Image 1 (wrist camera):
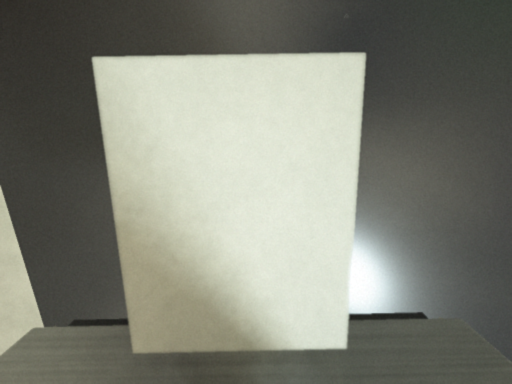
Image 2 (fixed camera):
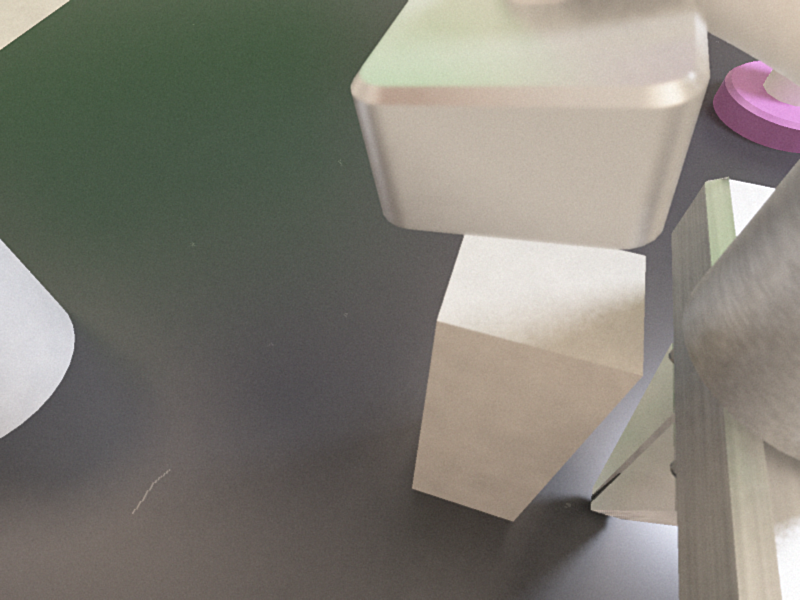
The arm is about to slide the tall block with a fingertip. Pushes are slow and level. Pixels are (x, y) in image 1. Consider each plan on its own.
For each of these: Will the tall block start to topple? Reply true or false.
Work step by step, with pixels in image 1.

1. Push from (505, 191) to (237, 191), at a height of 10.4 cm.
Center of mass: (247, 169)
The push is 10.4 cm up, and the edge of the base is 1.7 cm past the center of mass.
Tipping takes table friction over about 0.2, and most tables have more.
Answer: true

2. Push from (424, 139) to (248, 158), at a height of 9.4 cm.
Center of mass: (247, 169)
The push is 9.4 cm up, and the edge of the base is 1.8 cm past the center of mass.
Tipping takes table friction over about 0.2, and most tables have more.
Answer: true
